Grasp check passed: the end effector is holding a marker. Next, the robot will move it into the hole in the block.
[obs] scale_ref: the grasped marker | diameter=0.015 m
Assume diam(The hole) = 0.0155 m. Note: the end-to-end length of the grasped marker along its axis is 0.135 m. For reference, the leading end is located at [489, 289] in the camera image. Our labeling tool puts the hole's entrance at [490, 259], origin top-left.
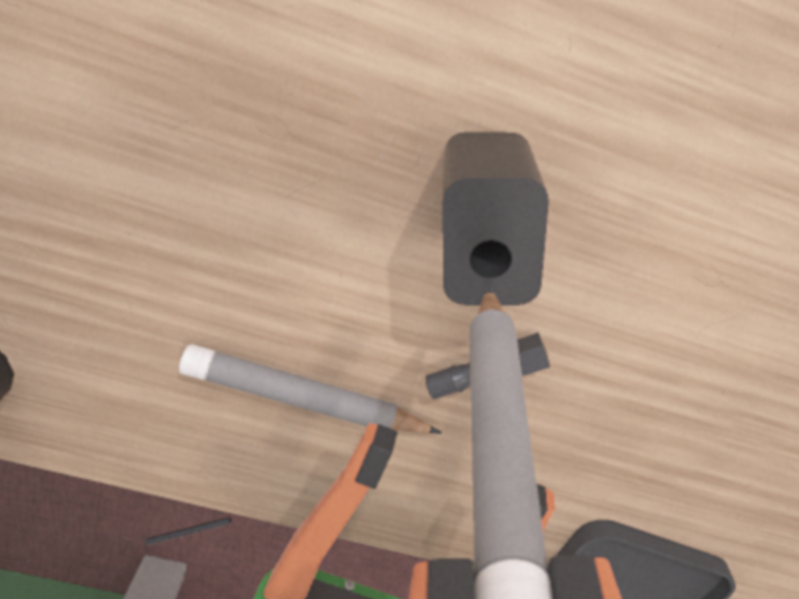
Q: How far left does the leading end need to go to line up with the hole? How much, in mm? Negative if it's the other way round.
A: -1.8
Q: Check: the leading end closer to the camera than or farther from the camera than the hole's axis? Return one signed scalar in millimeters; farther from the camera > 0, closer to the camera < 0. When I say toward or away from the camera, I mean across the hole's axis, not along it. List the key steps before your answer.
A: Leading end at [489, 289], hole at [490, 259]
Gap along the axis ≈ 2.3 mm
Pushed straight in, it lands at [488, 285]
Its miss has a component of 26.2 px farther from the camera
Scale that way ≈ 2.43 px/mm
Offset = 26.2 / 2.43 = 10.8 mm
So: 10.8
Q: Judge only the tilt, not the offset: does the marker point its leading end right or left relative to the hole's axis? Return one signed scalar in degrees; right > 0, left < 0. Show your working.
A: Leading end at [489, 289]
50 mm back along its center line: [495, 370]
If it were straight, that would be at [497, 370]
The difference has a component of 2.1 px left
At about 3.36 px/mm, that's 2.1 / 3.36 = 0.6 mm
Its rear end leans asin(0.6 / 50) = 1° that way, so its leading end points right
So: 1
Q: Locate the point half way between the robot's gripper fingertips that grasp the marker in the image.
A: [510, 578]
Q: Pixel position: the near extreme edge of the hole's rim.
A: [488, 239]
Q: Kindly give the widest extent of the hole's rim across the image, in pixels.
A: 43 px
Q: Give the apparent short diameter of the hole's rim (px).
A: 38 px
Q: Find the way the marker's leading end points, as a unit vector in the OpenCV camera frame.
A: [0.01, -0.51, 0.86]
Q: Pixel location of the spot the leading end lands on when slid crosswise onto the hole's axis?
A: [491, 262]
